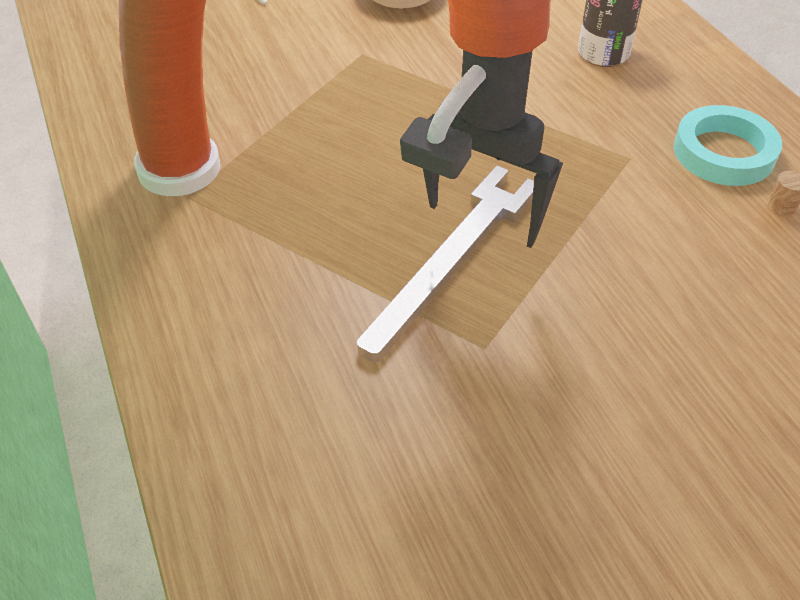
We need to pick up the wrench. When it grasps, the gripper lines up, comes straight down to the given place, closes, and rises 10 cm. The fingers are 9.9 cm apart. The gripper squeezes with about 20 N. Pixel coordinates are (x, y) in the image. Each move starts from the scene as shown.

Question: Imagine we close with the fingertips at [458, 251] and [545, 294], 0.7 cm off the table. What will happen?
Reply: A finger hits the wrench on the way in.

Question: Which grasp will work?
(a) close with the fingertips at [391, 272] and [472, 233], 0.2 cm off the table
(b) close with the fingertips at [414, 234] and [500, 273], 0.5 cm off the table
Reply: (b)

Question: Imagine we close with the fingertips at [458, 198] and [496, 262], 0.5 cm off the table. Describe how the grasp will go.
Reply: It swings in the fingers, since they grip too far from its center of mass.
